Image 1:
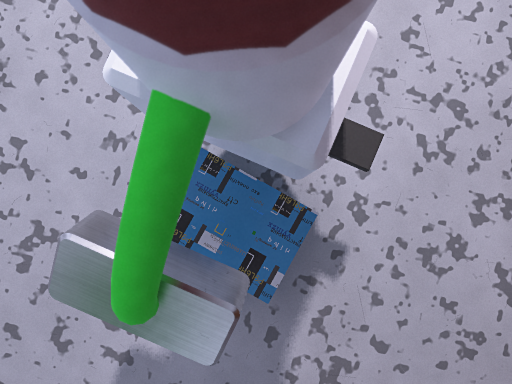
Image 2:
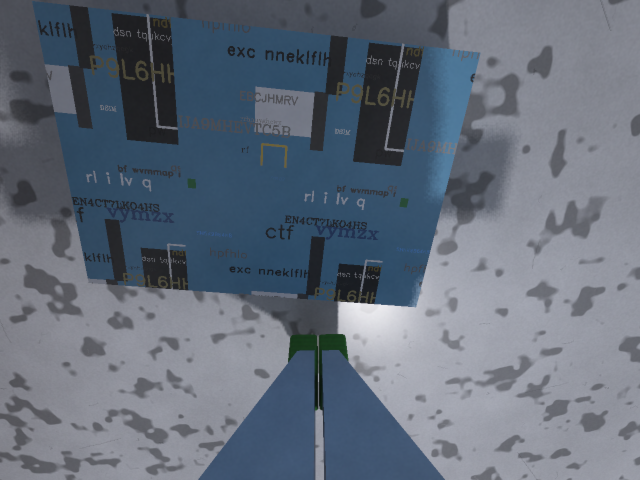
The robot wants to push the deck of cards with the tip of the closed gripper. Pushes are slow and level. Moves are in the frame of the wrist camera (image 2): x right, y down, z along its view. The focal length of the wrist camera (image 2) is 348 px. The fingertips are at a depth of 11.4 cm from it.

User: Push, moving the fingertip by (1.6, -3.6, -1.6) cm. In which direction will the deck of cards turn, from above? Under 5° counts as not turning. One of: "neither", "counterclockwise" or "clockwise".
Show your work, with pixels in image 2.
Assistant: The push goes from (318, 351) to (373, 241).
In image 2, it goes mostly up.
The center of mass is at (264, 173).
The push's line passes right of the center of mass.
Pushing up, right of the center of mass, turns it counterclockwise.
Answer: counterclockwise
